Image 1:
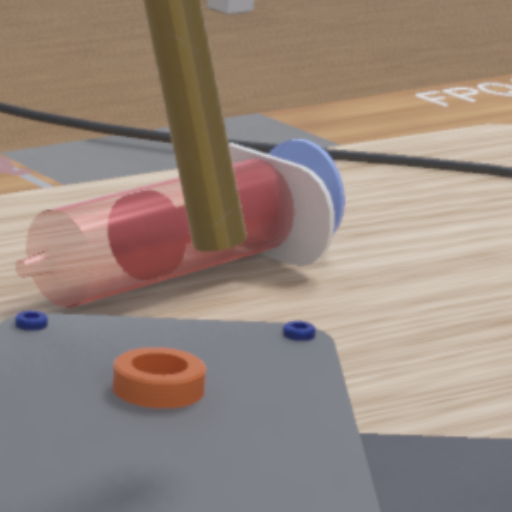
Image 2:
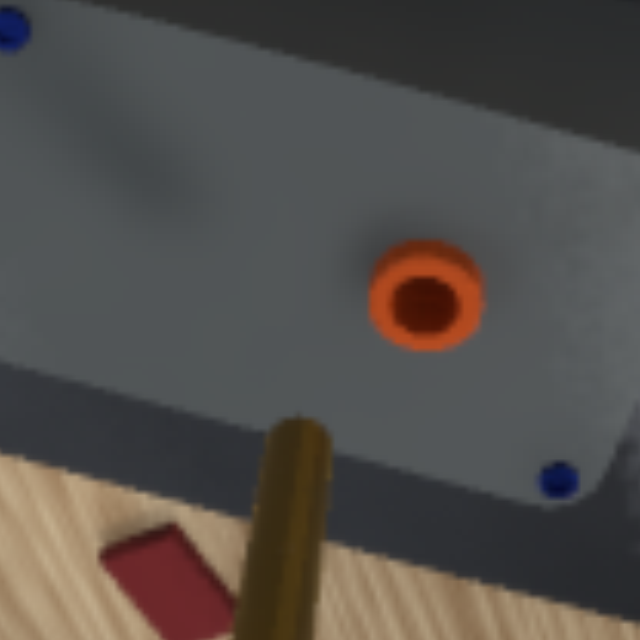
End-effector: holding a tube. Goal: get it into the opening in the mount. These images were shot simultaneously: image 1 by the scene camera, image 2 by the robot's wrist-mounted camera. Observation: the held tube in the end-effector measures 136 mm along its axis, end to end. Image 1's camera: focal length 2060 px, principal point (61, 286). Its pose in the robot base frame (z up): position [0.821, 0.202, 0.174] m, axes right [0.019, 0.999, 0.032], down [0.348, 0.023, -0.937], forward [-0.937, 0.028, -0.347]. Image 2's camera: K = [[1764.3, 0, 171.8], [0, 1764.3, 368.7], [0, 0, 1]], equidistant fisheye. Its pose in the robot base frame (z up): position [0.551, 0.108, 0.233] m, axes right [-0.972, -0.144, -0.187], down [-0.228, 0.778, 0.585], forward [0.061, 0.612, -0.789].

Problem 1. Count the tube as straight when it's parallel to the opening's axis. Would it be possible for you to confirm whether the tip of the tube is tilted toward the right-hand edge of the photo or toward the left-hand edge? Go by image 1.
It is tilted toward the right-hand edge.
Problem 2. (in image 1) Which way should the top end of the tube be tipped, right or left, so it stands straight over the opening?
It should be tipped right.
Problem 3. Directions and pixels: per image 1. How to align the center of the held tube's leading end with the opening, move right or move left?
Left
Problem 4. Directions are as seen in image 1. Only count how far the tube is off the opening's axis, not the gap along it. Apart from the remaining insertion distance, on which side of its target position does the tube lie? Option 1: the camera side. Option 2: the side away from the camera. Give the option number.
1
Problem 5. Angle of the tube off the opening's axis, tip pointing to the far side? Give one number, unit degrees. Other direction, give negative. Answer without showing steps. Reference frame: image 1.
0
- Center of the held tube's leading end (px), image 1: (219, 241)
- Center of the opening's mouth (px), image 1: (159, 363)
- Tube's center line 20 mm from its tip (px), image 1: (193, 106)
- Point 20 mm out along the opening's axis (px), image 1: (166, 237)
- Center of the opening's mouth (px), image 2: (424, 306)
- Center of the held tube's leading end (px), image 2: (299, 448)
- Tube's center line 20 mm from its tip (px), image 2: (287, 532)
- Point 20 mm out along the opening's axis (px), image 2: (411, 406)
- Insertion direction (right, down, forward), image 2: [0.19, -0.59, 0.79]
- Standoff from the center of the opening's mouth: 23.3 mm
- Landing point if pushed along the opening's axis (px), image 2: (324, 329)
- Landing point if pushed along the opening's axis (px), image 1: (210, 394)
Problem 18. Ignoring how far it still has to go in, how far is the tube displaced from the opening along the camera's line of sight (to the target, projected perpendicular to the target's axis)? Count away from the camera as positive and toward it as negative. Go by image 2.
+5.8 mm
